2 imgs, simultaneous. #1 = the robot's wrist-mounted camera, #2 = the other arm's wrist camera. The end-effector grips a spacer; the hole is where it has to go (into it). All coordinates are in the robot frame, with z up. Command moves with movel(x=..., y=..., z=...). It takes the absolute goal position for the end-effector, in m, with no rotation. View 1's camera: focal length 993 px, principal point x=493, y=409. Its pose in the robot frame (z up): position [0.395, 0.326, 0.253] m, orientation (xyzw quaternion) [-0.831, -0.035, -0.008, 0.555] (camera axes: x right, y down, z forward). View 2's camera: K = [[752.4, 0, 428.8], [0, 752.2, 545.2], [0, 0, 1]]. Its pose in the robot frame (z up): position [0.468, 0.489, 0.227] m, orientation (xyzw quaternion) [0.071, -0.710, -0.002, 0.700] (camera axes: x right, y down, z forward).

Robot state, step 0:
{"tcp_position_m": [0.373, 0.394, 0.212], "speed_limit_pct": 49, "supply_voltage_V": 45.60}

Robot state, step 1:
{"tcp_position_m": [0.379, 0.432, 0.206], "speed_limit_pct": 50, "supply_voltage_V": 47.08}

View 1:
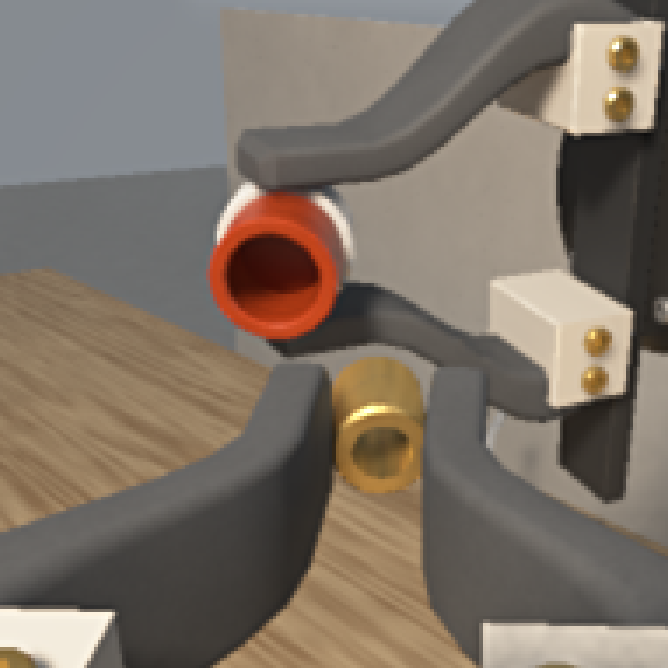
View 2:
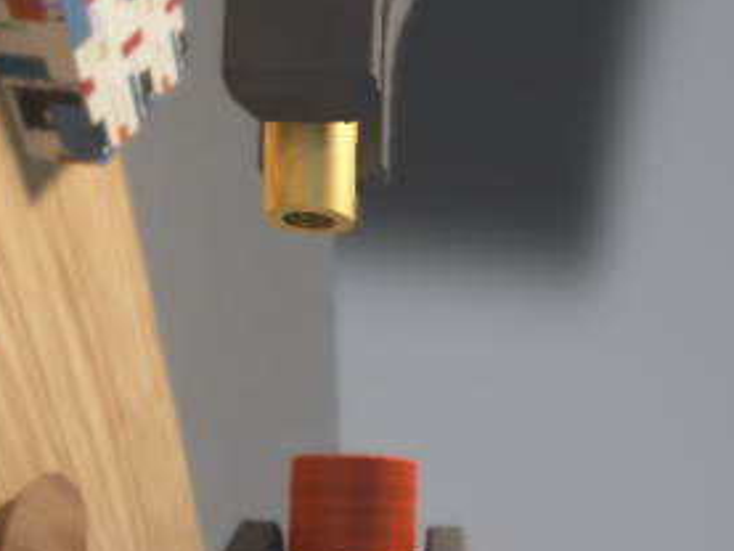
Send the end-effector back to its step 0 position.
movel(x=0.373, y=0.394, z=0.212)
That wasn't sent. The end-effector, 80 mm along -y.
movel(x=0.379, y=0.352, z=0.206)
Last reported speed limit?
50%
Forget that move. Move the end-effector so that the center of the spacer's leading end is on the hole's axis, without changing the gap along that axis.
movel(x=0.363, y=0.430, z=0.211)
